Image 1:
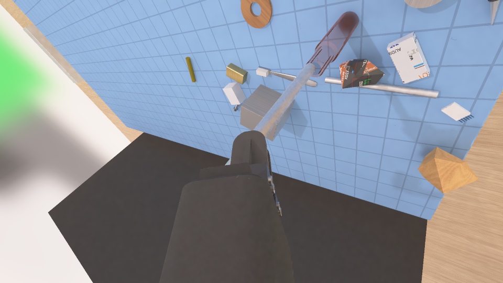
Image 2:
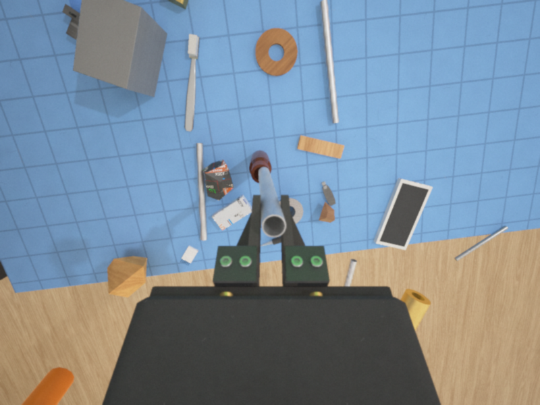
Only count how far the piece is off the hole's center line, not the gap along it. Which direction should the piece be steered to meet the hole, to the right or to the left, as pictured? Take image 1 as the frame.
It should be steered to the right.
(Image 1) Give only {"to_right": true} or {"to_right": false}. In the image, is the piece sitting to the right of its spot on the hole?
{"to_right": false}
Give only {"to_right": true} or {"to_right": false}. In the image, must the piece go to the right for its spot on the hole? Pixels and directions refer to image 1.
{"to_right": true}
